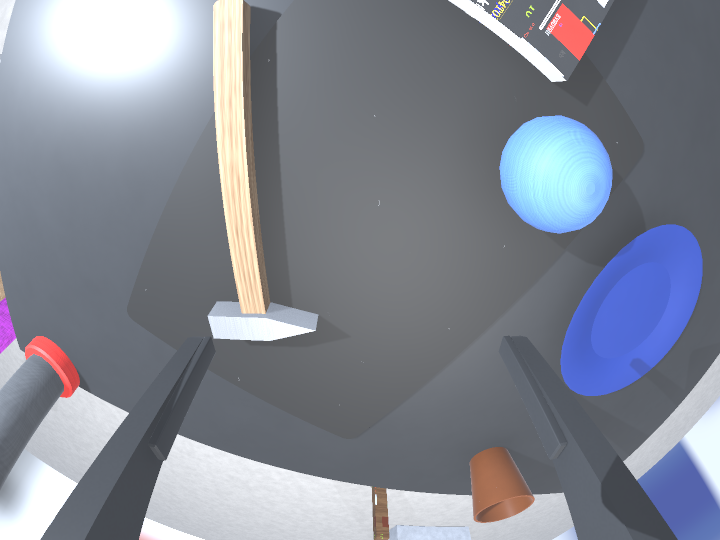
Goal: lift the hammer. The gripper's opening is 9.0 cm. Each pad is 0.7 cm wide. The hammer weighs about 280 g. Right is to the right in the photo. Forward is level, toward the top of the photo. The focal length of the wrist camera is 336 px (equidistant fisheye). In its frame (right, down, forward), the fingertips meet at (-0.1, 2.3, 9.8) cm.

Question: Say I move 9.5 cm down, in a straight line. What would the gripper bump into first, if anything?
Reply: Nothing

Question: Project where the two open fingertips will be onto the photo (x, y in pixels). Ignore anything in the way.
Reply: (276, 235) and (437, 235)

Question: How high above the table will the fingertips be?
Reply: 4.7 cm
